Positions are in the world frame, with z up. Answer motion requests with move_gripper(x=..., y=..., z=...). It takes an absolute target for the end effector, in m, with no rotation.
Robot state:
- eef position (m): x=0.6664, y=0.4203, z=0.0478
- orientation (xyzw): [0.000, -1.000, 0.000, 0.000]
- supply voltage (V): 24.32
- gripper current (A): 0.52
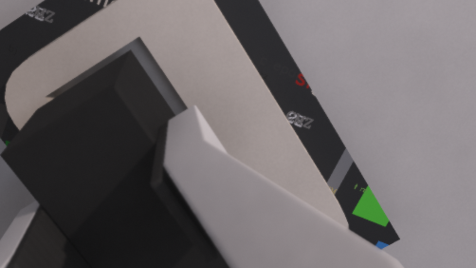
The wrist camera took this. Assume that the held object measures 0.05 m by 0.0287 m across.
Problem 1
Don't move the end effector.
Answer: move_gripper(x=0.6664, y=0.4203, z=0.0478)
